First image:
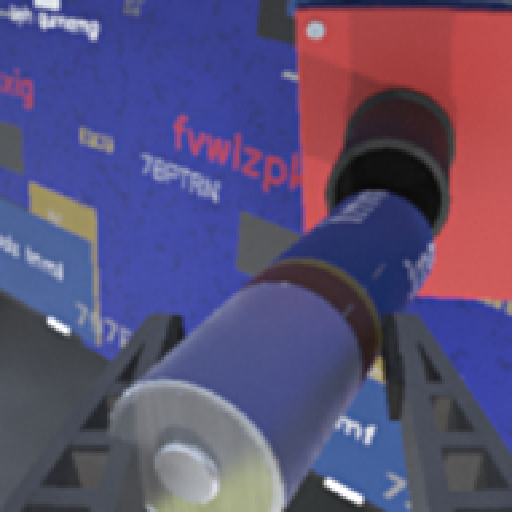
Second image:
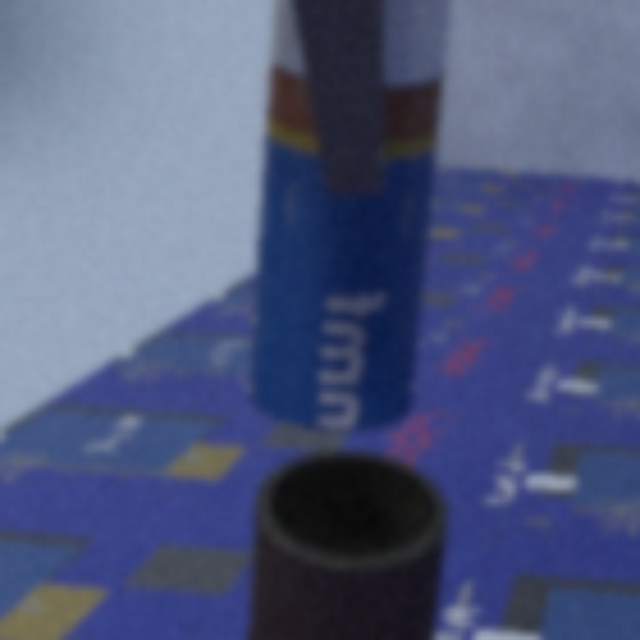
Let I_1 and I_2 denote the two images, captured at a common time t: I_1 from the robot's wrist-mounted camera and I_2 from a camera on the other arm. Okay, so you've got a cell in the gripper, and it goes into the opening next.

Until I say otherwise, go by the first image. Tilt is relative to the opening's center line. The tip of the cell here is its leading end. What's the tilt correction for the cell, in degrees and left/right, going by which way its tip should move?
12° left
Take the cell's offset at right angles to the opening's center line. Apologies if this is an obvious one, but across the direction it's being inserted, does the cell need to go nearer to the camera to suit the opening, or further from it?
nearer
